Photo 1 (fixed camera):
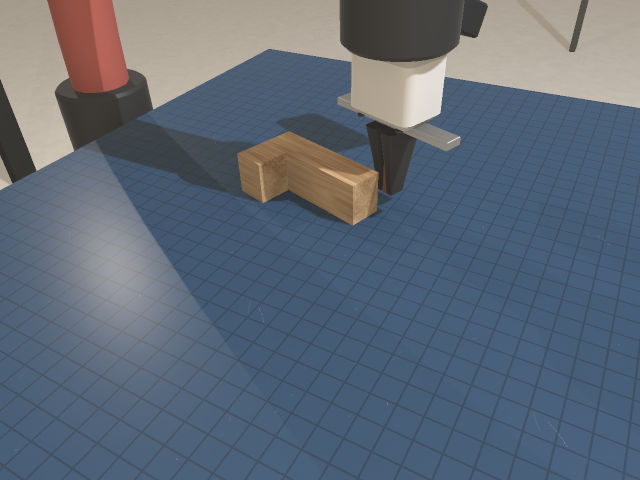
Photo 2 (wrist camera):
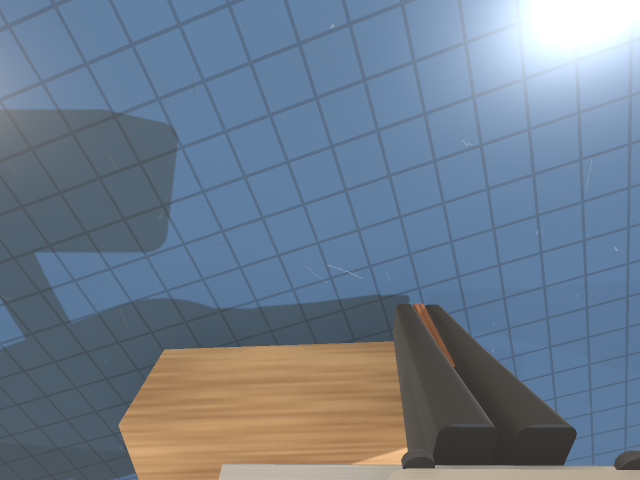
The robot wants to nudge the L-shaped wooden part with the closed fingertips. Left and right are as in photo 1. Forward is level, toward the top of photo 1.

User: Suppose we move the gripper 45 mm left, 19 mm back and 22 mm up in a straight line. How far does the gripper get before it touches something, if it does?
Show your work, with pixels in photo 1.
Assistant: Path of the gripper's tip: (390, 189) to (327, 178)
Height above the table: 9 mm to 31 mm
After 9 mm, a finger hits the L-shaped wooden part at (378, 172).
Answer: About 9 mm
